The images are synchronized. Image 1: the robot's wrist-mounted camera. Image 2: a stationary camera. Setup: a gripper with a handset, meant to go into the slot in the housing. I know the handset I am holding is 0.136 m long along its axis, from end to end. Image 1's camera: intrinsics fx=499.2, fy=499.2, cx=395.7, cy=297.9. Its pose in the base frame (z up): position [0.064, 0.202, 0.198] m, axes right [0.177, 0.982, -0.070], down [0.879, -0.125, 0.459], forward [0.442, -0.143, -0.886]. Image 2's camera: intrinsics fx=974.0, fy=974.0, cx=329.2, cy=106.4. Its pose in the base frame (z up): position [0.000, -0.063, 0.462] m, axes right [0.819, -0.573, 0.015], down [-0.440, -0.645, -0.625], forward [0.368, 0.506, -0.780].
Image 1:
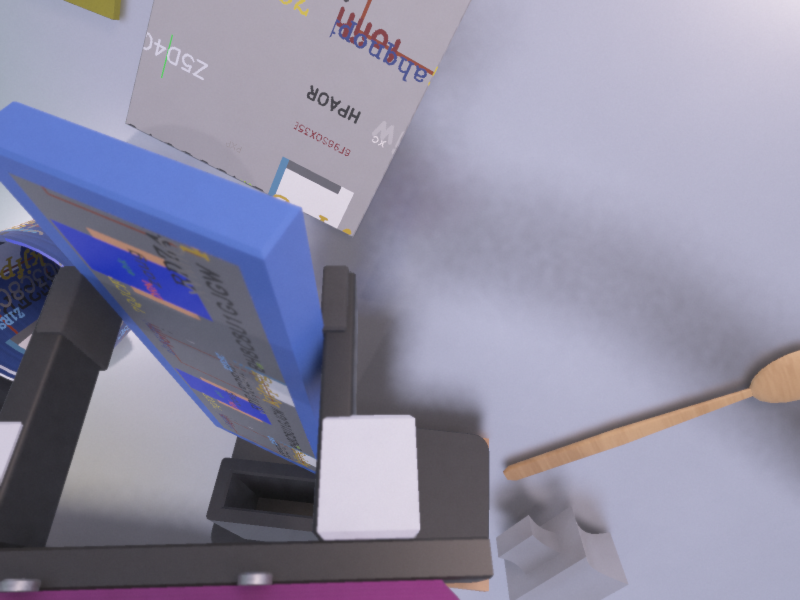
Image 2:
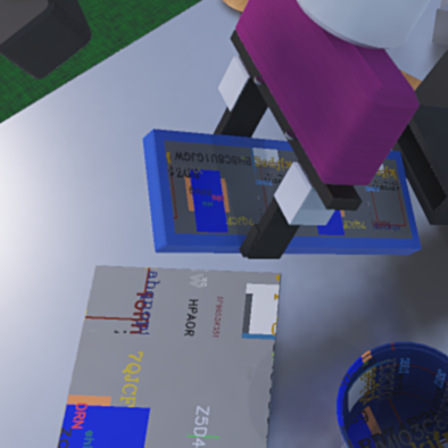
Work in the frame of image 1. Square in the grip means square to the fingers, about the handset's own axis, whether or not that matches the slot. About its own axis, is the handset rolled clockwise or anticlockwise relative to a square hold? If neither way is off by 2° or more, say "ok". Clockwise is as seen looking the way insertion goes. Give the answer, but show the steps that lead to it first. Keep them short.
Across its tip, its midline runs from [275, 452] to [286, 432]
Square in the fingers, that would run from [280, 453] to [282, 431]
So it's rolled about 25° clockwise
Answer: Clockwise
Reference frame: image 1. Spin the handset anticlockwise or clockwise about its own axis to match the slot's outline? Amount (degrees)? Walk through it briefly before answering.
Across its tip, its midline runs from [275, 452] to [286, 432]
Matched to the slot, that would run from [278, 453] to [283, 431]
So it's rolled about 18° clockwise
Answer: 18° anticlockwise
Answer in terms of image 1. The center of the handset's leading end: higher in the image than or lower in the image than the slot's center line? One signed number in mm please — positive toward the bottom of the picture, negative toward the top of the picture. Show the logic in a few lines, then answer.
Tip at [281, 442], slot at [300, 497]
Gap along the axis ≈ 0.3 mm
Pushed straight in, it lands at [281, 442]
Its miss has a component of 54.6 px toward the top of the picture
Scale that way ≈ 2.86 px/mm
Offset = 54.6 / 2.86 = 19.1 mm
Answer: -19.1
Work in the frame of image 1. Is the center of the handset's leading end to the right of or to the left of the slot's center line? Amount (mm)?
8.9 mm left
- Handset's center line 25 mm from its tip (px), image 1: [269, 421]
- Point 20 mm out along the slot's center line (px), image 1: [291, 485]
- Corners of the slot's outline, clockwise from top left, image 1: [232, 472], [375, 488], [371, 522], [223, 505]
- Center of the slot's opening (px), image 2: [416, 162]
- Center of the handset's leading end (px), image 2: [405, 202]
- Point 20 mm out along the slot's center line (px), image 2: [385, 159]
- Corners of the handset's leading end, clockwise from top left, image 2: [390, 159], [400, 153], [421, 247], [410, 253]
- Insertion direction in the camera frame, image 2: [0.80, 0.09, 0.59]
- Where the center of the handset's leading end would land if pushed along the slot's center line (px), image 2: [405, 202]
